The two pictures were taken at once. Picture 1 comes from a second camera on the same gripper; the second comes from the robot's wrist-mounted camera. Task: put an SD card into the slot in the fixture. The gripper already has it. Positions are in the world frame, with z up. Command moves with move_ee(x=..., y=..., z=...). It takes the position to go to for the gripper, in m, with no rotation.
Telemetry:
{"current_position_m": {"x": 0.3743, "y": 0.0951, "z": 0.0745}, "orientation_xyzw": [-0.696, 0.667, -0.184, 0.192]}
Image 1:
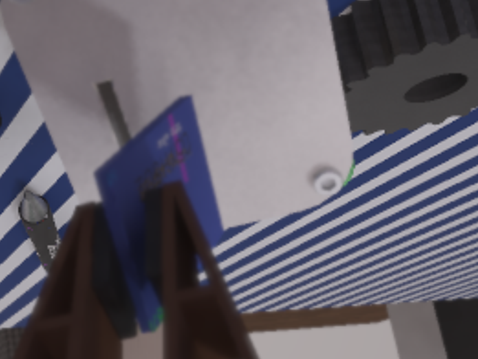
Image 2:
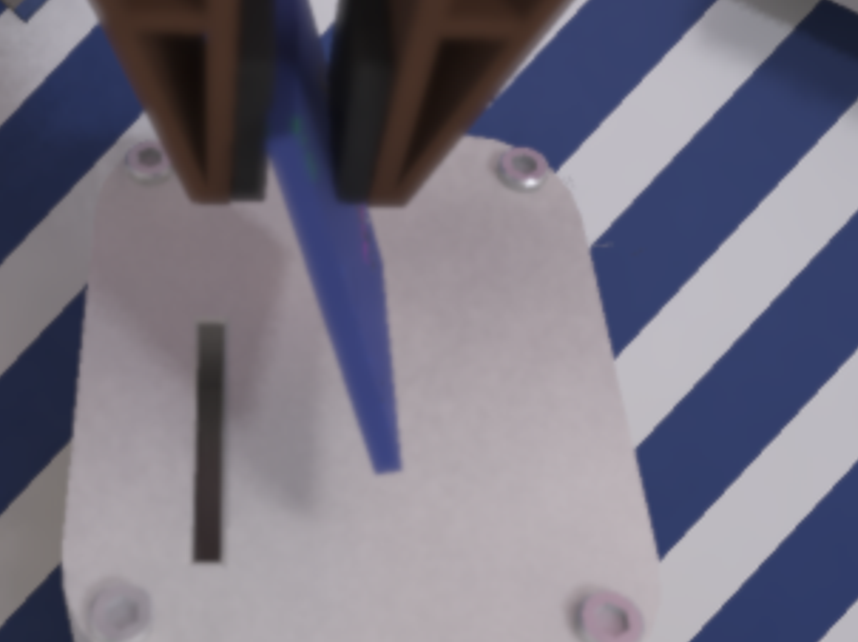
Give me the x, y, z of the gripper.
{"x": 0.3743, "y": 0.0951, "z": 0.0745}

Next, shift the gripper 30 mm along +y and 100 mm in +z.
move_ee(x=0.3743, y=0.1251, z=0.1745)
